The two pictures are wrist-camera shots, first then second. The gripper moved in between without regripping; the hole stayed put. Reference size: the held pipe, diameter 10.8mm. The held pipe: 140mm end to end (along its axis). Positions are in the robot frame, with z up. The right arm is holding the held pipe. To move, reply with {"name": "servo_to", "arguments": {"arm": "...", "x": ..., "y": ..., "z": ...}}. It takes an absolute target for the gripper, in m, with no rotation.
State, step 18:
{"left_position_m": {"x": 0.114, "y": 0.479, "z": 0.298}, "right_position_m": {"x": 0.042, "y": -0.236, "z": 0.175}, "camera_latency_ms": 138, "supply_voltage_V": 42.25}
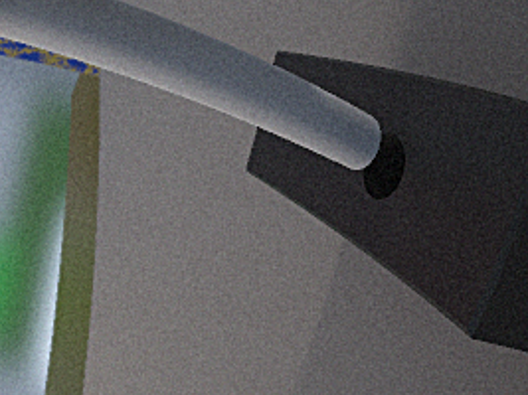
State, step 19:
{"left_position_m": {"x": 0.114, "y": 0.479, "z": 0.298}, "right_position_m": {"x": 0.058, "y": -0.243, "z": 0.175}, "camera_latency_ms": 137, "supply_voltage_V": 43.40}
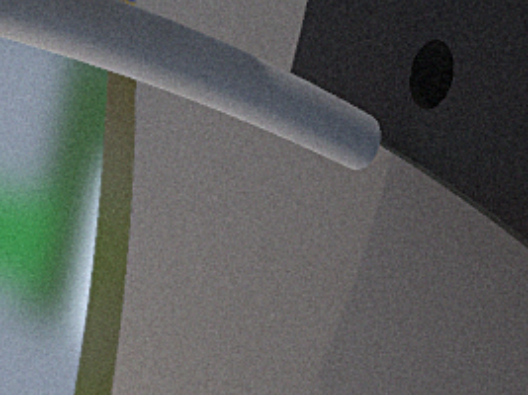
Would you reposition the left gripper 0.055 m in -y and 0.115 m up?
{"name": "servo_to", "arguments": {"arm": "left", "x": 0.114, "y": 0.424, "z": 0.413}}
